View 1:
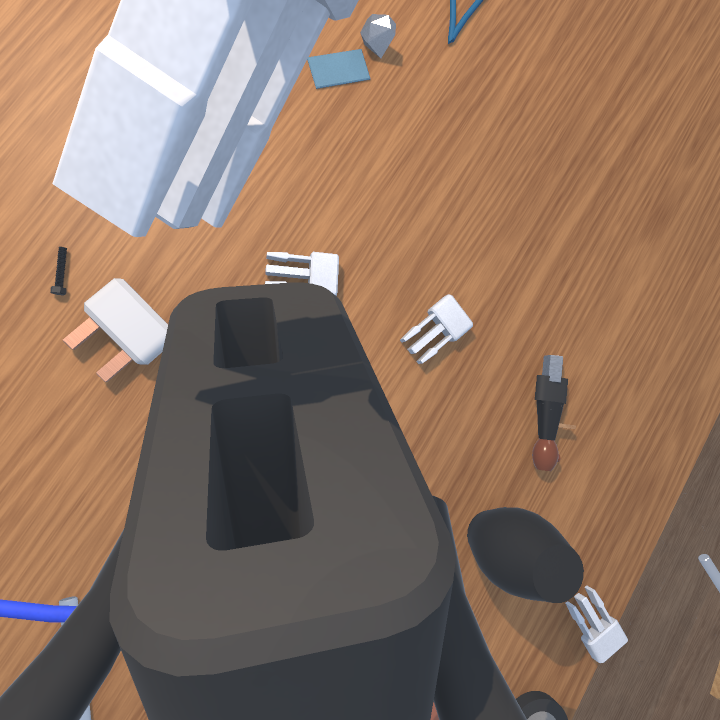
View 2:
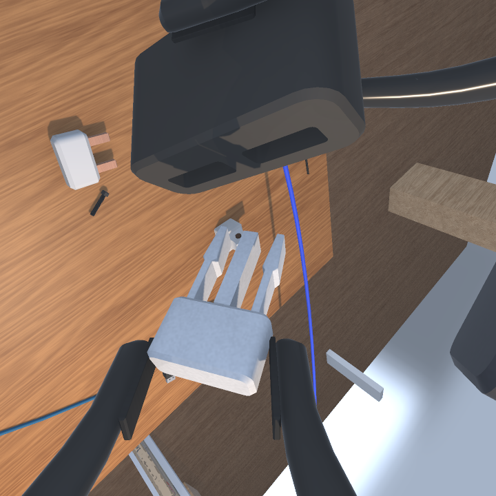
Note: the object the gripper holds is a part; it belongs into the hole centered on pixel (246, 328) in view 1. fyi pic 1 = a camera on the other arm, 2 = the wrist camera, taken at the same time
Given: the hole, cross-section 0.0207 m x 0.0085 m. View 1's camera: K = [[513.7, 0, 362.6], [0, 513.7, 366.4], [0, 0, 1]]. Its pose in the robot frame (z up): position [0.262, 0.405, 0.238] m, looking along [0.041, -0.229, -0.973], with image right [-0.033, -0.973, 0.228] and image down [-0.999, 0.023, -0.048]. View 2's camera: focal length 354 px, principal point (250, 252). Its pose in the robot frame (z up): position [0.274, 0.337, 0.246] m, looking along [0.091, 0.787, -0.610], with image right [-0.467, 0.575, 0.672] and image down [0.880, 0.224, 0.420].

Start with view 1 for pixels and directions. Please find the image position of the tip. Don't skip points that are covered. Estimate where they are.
(151, 208)
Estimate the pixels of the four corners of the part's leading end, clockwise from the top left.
(50, 182), (164, 188), (222, 227), (134, 237)
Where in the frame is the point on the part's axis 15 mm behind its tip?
(221, 55)
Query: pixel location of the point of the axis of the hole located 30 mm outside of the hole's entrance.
(218, 80)
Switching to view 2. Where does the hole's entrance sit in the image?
(201, 175)
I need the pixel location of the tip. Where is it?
(253, 239)
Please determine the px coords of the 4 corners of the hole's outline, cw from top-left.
(165, 180), (218, 160), (238, 171), (186, 188)
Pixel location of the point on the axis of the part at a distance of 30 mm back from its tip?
(214, 338)
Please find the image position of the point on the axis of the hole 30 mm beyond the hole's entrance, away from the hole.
(201, 279)
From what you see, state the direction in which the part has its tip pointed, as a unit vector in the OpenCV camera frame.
[0.29, -0.76, 0.59]
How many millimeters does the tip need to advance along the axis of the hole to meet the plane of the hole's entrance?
20 mm
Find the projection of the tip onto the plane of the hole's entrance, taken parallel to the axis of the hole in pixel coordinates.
(251, 172)
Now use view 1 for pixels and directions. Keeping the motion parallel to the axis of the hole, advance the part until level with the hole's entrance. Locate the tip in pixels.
(185, 381)
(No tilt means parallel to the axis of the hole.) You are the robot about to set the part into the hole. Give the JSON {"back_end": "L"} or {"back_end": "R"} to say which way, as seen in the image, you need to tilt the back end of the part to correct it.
{"back_end": "L"}
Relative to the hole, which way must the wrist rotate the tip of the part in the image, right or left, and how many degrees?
Right, 32.2 degrees
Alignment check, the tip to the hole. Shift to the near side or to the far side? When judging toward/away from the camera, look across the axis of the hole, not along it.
Far side
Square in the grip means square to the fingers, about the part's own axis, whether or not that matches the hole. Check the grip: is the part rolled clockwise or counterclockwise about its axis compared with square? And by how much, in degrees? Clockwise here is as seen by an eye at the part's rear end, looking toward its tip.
Counterclockwise, 5.8°
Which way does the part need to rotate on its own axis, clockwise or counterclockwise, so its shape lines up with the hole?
Counterclockwise
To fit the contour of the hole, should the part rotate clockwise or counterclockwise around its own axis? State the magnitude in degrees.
Counterclockwise, 24.5°
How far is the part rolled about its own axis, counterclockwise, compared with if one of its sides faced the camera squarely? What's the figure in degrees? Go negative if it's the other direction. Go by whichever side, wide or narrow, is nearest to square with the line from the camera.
-25.0
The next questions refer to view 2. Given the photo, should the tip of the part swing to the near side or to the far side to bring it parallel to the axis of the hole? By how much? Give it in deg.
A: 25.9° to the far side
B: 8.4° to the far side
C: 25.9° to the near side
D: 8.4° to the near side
C
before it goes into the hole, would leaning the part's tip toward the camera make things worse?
no
